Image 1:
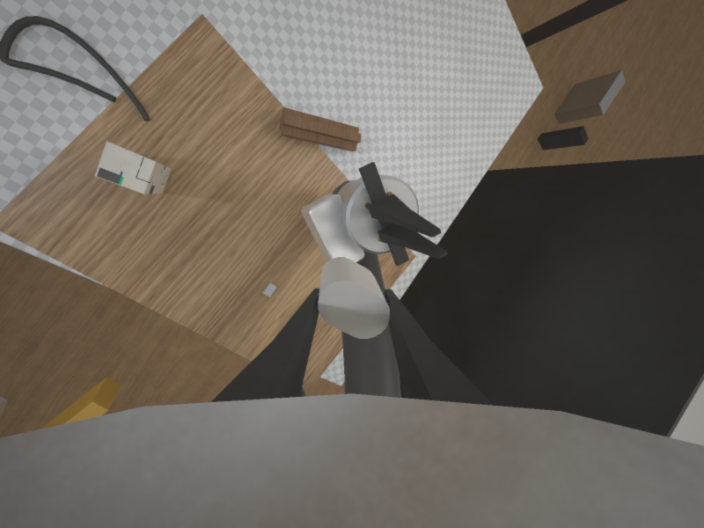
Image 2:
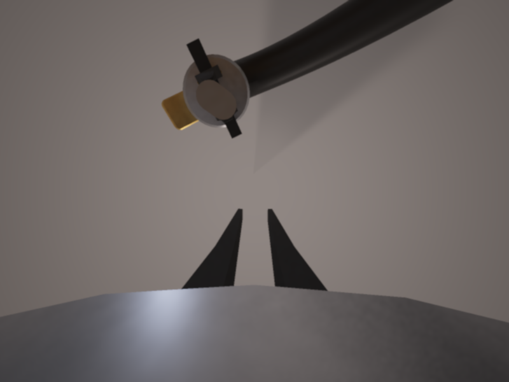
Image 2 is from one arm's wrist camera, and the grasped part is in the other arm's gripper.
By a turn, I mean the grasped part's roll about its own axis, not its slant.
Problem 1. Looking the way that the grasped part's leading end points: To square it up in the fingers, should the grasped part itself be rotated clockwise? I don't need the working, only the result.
No
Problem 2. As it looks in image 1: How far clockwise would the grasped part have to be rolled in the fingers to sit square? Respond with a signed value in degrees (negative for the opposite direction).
-30
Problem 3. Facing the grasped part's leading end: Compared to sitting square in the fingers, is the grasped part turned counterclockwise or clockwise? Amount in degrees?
Counterclockwise, 30°
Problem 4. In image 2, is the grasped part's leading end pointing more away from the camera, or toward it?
Toward
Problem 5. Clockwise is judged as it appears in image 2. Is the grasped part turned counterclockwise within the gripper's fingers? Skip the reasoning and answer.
Yes
